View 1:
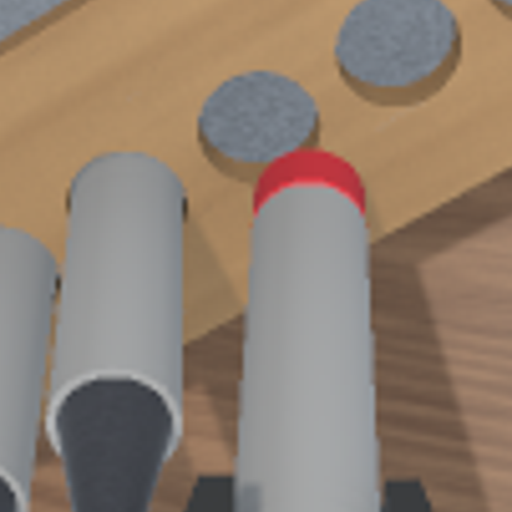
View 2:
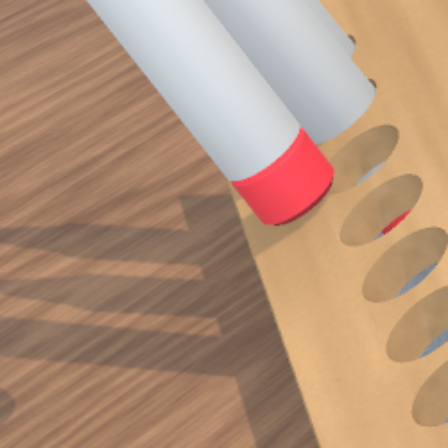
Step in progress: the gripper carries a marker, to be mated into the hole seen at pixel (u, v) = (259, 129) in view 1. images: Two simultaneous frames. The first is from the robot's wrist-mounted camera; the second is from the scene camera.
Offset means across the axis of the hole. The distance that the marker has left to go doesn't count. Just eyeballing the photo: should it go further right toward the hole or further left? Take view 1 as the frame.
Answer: It should go further left.
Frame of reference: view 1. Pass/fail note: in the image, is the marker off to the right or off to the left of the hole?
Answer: Off to the right
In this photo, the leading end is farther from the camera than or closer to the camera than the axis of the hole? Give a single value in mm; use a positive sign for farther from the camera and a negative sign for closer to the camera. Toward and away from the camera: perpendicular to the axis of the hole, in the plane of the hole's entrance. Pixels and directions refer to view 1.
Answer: +8.1
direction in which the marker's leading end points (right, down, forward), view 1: [0.01, -0.60, 0.80]
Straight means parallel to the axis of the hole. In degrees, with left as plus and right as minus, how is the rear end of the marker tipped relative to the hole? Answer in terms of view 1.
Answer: +4°
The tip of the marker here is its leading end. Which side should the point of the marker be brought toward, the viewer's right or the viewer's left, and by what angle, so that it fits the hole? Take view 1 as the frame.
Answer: The viewer's left, 4°
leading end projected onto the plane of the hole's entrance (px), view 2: (303, 202)
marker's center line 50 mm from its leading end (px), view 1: (306, 482)
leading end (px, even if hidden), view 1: (309, 194)
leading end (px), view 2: (301, 200)
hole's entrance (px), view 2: (358, 159)
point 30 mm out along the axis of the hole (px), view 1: (272, 273)
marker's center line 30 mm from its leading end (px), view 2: (168, 29)
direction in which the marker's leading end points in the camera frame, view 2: [0.61, 0.75, 0.25]
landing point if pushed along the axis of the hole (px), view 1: (309, 192)
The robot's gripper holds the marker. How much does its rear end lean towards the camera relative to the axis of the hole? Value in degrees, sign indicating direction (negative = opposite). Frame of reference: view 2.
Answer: -3
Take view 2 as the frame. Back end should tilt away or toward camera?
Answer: toward
